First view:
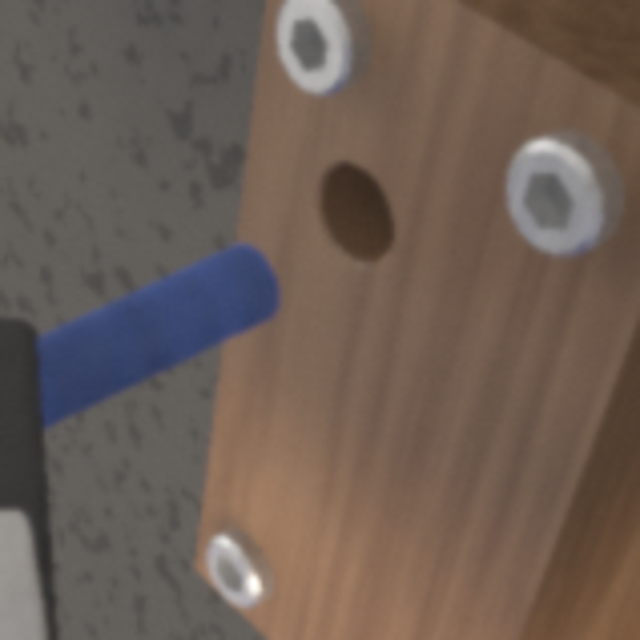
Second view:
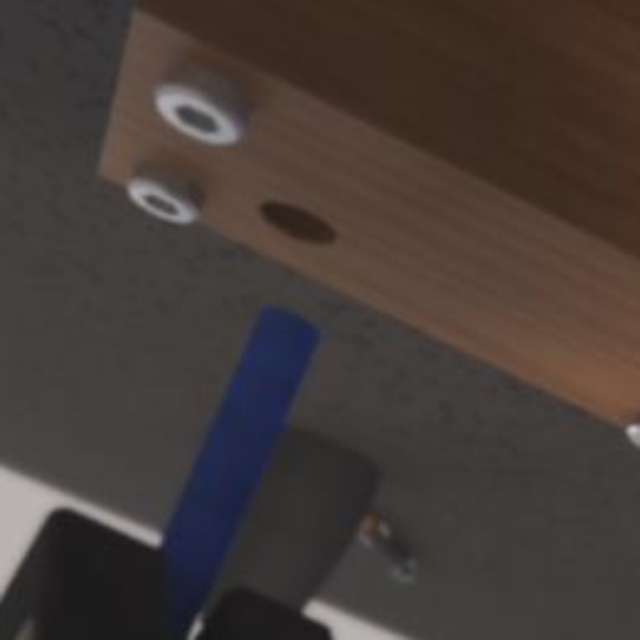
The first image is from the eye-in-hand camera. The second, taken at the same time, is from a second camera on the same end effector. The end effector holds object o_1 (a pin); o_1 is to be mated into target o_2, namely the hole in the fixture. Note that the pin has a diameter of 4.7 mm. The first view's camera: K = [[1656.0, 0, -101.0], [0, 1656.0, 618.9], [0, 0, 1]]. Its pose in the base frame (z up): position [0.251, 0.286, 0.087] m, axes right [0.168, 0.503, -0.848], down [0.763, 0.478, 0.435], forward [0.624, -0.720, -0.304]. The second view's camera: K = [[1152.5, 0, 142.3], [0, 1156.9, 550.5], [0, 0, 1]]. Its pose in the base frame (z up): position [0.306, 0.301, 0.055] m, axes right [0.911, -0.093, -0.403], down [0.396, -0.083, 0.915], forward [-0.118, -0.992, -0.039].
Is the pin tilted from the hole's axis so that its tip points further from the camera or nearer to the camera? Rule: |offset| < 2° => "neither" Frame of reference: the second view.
neither
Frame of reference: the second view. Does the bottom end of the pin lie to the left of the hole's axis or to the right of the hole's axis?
Right
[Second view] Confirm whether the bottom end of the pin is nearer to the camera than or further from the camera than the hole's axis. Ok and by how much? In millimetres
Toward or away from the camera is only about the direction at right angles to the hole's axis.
Further, 1.3 mm
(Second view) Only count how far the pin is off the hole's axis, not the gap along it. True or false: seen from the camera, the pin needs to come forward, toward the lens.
True
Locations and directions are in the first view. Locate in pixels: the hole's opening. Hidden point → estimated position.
(354, 215)
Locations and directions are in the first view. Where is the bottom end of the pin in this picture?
(252, 282)
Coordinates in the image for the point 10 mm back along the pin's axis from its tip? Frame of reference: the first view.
(112, 349)
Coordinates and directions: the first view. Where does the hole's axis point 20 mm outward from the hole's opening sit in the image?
(69, 350)
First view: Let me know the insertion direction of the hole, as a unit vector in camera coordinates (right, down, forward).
[0.85, -0.43, 0.30]
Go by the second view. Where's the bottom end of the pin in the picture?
(291, 322)
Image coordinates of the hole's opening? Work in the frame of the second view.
(298, 225)
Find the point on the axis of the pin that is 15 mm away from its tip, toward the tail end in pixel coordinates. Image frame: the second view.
(208, 512)
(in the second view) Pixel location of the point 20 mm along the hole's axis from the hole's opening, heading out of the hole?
(186, 480)
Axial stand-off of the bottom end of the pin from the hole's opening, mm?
6.3 mm
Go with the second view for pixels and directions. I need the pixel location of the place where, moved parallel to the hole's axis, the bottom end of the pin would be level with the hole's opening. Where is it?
(325, 243)
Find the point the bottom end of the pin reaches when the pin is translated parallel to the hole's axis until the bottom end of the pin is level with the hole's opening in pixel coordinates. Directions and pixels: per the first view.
(336, 242)
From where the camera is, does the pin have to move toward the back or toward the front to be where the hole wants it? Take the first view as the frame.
front
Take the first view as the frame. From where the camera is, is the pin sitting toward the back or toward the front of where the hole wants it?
back
